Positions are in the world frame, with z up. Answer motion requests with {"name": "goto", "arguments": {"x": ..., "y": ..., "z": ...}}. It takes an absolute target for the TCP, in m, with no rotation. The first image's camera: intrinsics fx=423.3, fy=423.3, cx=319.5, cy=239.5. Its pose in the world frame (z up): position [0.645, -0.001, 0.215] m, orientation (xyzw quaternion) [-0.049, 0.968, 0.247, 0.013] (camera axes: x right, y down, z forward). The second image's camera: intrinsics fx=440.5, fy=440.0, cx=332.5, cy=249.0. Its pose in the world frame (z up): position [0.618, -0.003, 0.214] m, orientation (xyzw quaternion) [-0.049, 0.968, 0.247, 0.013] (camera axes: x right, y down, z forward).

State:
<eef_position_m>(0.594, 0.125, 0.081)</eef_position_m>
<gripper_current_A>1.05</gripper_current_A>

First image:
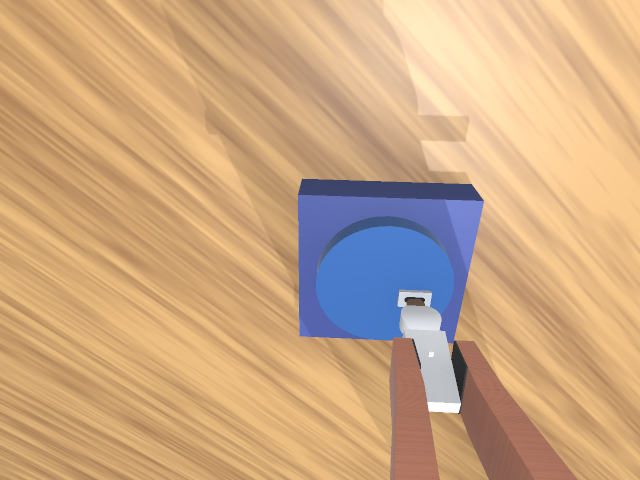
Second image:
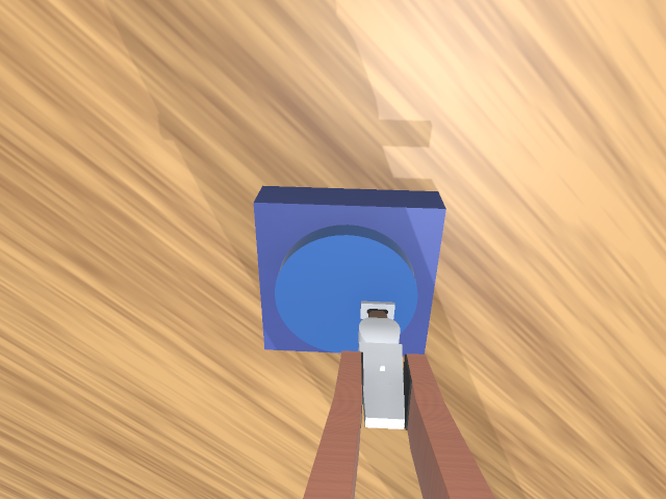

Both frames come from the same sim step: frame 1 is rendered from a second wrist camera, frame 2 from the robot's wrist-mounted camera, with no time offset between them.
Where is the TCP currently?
(0.594, 0.125, 0.081)

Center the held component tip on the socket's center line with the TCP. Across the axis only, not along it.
{"name": "goto", "arguments": {"x": 0.594, "y": 0.125, "z": 0.081}}
